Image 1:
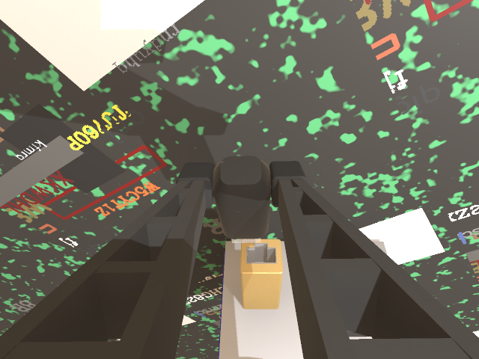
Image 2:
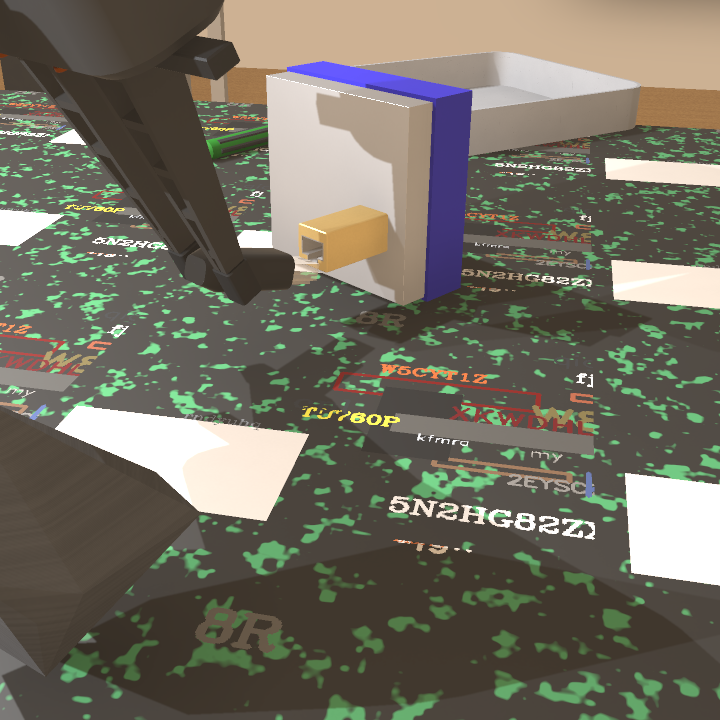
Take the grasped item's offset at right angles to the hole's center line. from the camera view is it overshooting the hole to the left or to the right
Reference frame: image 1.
to the left
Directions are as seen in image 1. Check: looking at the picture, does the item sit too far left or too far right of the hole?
Too far left
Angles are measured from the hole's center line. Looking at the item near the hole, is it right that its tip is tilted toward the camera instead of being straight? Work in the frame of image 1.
No
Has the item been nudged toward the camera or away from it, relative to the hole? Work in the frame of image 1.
Away from it
